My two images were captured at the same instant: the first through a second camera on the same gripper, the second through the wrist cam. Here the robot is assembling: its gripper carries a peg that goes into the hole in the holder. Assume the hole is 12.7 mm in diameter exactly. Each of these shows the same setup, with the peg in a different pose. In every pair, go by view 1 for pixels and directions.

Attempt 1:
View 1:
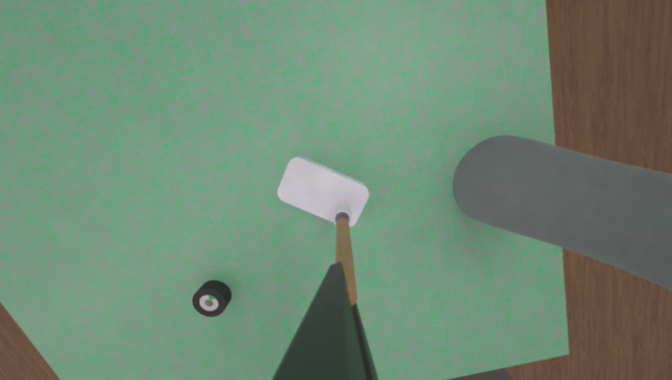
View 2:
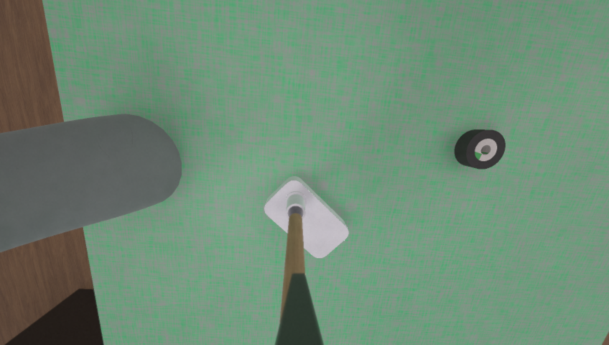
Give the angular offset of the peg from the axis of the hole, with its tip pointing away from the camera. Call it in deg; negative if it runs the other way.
0.0

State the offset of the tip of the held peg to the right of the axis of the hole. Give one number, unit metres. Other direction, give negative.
0.000

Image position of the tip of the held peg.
(342, 224)

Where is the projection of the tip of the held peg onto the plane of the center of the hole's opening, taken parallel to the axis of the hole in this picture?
(342, 219)

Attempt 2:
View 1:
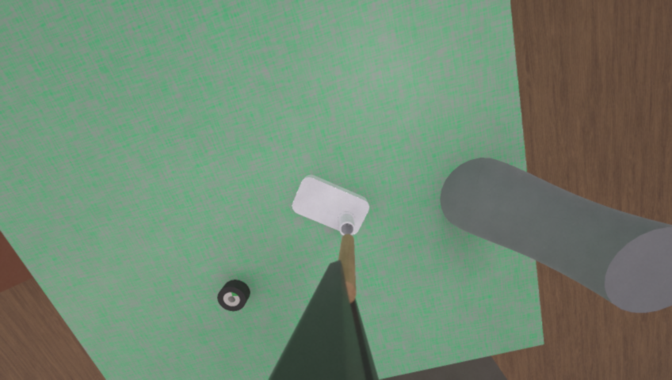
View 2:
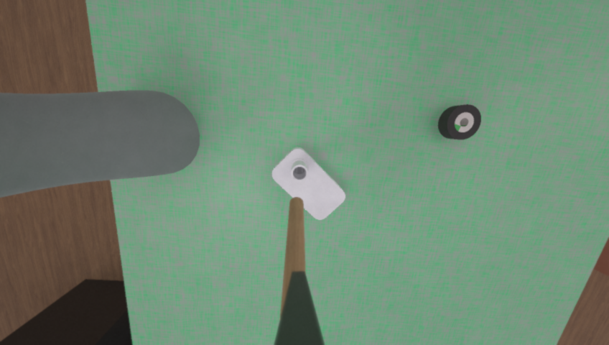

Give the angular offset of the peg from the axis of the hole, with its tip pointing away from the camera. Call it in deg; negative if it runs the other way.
10.9

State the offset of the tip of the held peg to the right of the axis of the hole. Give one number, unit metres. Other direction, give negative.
0.000

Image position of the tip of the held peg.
(347, 240)

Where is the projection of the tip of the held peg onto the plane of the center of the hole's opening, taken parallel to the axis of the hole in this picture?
(346, 218)

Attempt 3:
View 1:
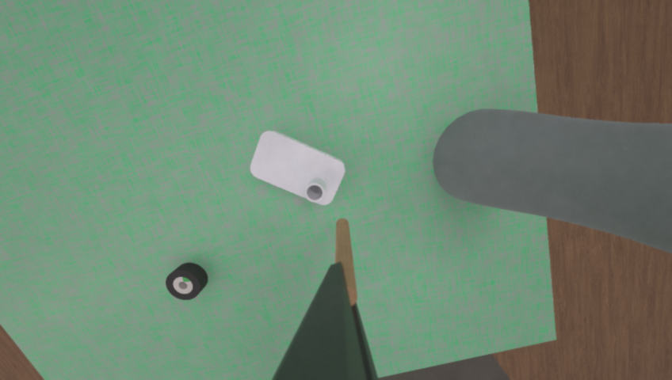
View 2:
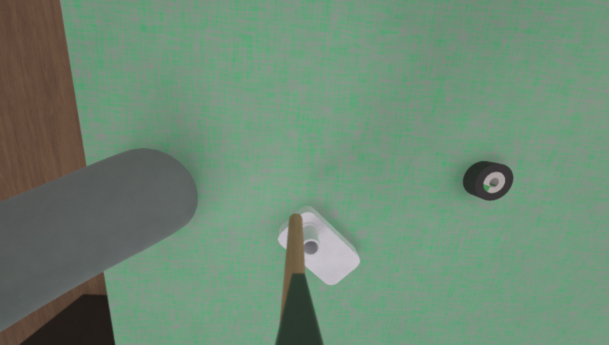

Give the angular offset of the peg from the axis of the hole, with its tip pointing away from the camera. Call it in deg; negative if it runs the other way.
0.0

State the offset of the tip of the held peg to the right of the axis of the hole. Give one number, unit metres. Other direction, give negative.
0.026

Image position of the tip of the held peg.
(342, 224)

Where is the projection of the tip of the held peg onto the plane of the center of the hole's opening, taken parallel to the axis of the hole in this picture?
(342, 220)

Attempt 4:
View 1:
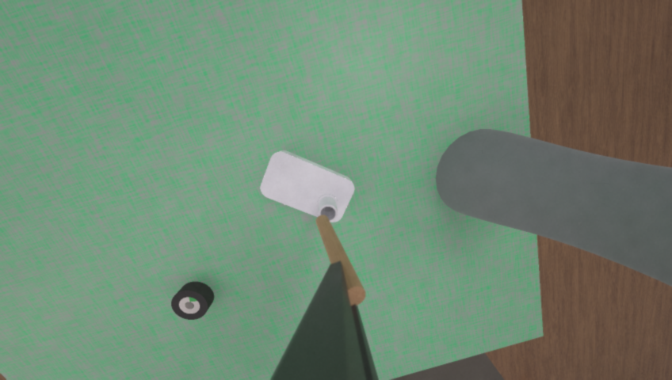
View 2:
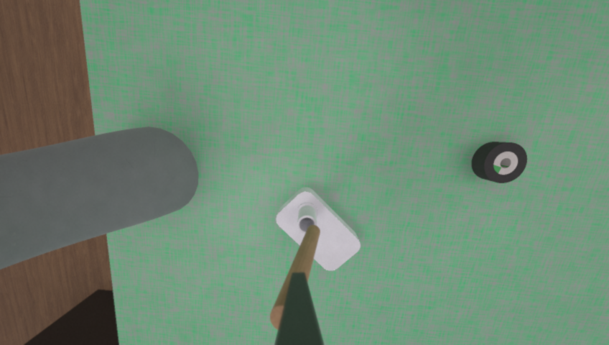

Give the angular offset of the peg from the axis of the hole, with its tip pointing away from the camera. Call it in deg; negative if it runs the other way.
-2.0

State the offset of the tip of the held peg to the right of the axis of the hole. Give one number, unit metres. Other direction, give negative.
-0.005

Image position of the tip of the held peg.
(322, 220)

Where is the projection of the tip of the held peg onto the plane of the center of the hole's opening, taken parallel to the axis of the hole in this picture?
(322, 215)
